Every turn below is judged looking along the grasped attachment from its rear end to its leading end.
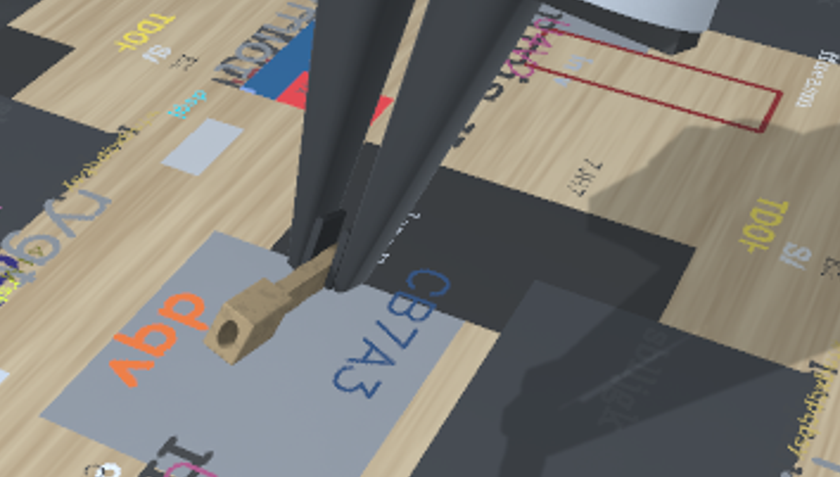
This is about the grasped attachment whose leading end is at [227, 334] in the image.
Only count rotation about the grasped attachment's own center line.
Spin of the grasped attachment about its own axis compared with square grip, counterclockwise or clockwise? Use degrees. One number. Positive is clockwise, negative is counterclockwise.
-12
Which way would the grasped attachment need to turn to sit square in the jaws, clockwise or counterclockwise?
clockwise
